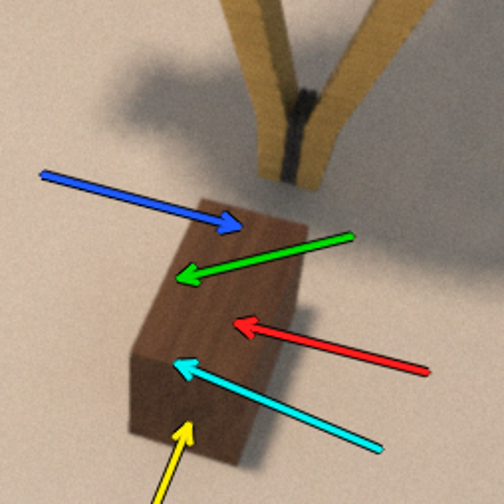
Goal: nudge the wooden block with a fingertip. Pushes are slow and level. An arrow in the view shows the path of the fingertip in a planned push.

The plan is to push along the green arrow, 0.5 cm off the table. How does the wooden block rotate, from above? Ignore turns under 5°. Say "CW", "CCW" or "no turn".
CCW

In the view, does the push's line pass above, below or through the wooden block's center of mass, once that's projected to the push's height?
Above it

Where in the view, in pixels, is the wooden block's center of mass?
(218, 329)

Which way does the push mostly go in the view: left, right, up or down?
left

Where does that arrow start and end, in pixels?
From (350, 236) to (179, 278)
